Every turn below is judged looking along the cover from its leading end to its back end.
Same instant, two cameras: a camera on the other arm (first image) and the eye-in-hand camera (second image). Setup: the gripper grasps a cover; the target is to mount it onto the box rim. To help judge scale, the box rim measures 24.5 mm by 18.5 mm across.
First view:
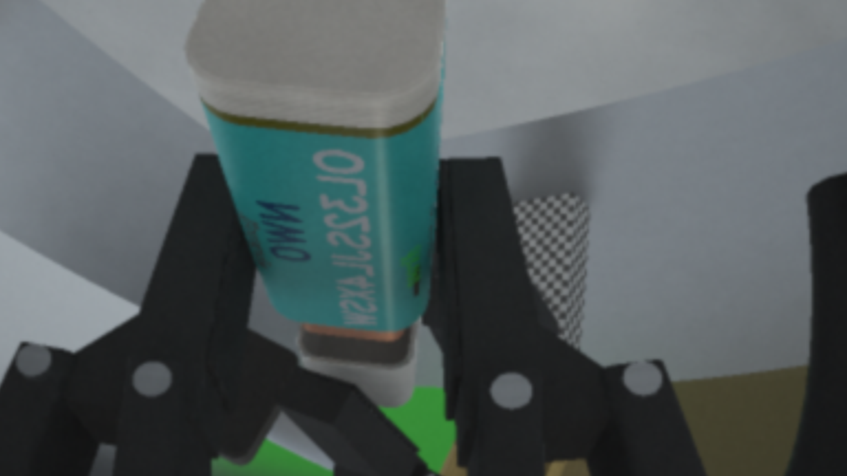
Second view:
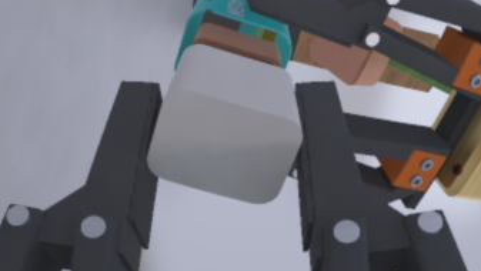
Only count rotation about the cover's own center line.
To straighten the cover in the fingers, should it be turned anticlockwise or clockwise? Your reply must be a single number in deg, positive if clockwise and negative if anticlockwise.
18.5
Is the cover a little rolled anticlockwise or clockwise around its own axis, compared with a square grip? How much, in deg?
anticlockwise, 18.5°
